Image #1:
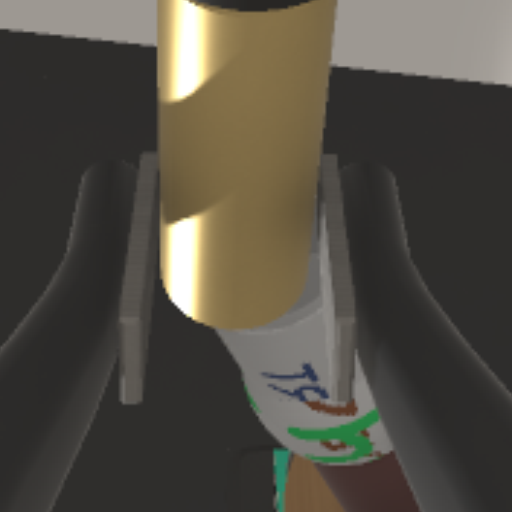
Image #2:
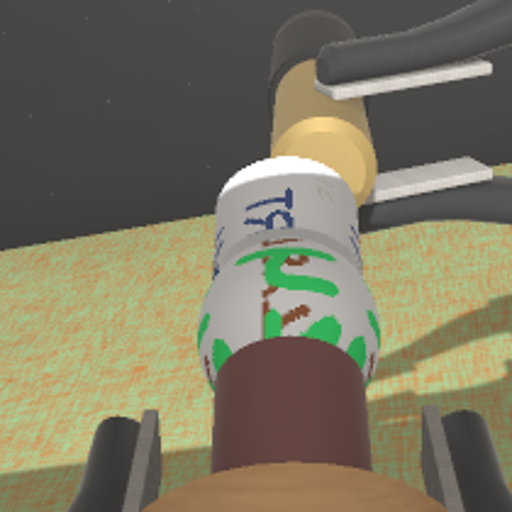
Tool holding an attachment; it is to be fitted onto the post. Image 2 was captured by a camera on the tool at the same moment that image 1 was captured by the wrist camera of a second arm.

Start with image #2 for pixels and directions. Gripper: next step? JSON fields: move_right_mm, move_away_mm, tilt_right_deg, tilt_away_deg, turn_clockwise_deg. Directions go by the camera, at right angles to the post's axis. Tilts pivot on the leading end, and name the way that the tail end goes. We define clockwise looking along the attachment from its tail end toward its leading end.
{"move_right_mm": 6.3, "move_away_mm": -5.7, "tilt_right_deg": -1, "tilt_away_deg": -21, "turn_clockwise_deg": 0}
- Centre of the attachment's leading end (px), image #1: [273, 253]
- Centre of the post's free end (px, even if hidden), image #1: [234, 275]
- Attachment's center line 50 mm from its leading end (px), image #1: [375, 431]
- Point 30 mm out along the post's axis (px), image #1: [228, 398]
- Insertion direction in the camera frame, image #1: [0.04, -0.73, -0.68]
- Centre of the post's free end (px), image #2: [323, 172]
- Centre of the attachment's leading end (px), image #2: [286, 213]
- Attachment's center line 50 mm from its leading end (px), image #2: [290, 443]
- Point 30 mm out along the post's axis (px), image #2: [326, 229]
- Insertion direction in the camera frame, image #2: [0.03, -0.36, 0.93]
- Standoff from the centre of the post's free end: 4 mm
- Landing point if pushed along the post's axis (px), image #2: [286, 205]
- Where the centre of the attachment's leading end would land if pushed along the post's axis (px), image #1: [275, 233]
